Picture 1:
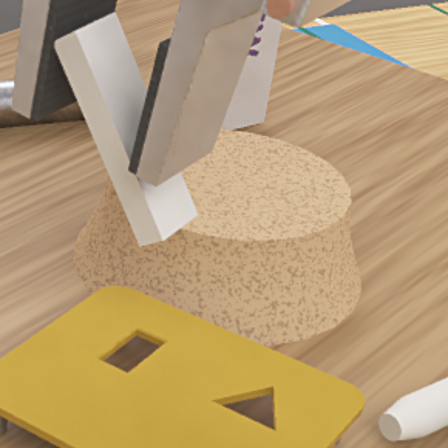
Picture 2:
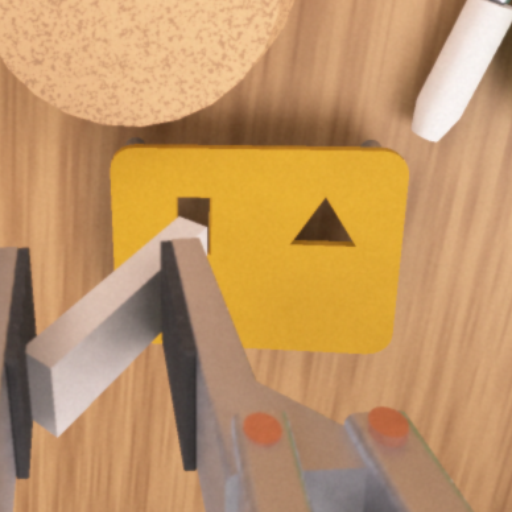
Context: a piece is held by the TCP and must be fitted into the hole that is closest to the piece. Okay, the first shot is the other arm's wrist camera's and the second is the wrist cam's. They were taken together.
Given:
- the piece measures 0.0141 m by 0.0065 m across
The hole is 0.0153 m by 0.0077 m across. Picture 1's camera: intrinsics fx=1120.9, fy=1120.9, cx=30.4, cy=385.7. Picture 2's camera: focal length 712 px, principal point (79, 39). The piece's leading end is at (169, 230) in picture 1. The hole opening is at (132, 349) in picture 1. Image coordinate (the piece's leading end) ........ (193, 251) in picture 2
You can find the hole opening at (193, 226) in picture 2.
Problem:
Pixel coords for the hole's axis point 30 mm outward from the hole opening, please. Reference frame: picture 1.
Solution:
(147, 230)

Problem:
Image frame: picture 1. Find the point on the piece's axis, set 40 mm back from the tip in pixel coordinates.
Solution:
(95, 53)

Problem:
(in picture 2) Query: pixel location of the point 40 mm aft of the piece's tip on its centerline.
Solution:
(63, 371)

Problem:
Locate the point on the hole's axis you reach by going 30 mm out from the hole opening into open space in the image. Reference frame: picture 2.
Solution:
(196, 308)

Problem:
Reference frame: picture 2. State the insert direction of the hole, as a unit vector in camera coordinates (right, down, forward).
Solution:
[0.13, -0.31, 0.94]

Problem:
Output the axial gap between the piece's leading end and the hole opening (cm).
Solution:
2.55 cm

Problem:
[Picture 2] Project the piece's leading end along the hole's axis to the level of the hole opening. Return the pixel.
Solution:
(190, 188)

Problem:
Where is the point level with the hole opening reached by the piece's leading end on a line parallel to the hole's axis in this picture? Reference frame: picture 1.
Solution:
(155, 328)

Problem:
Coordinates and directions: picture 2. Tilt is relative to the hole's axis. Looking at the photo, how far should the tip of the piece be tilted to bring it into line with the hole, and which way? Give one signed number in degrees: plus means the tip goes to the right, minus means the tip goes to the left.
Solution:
-33°

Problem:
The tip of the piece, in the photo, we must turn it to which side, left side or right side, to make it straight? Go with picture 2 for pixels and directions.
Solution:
left

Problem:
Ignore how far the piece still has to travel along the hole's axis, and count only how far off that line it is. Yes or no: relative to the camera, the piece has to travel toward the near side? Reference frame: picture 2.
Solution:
No

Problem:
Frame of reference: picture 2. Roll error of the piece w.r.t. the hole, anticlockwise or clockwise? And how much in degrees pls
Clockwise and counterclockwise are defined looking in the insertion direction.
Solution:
0°
